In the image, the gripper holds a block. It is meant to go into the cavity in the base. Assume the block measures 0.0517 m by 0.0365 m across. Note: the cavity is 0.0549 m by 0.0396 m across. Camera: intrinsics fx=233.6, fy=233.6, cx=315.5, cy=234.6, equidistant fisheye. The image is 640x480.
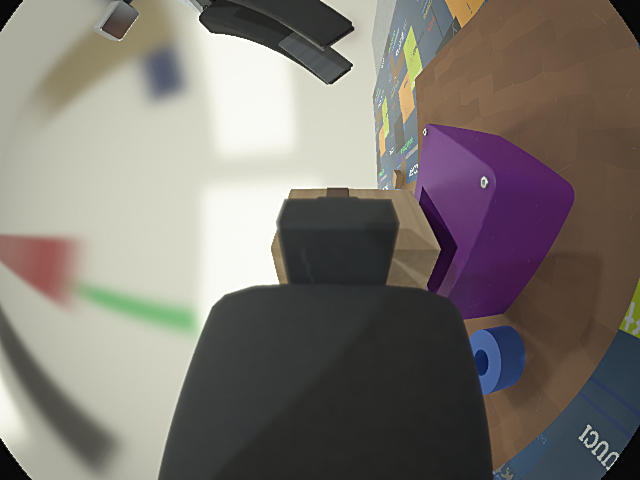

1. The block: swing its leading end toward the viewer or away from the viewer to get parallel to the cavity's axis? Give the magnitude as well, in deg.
0°
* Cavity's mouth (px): [429, 240]
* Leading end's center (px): [417, 242]
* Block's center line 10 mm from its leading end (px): [400, 242]
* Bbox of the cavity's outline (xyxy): [410, 185, 458, 302]
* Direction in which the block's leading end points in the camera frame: [1.00, 0.01, -0.09]
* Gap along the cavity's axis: 7 mm
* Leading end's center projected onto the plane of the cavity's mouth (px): [428, 242]
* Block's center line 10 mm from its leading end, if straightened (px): [400, 242]
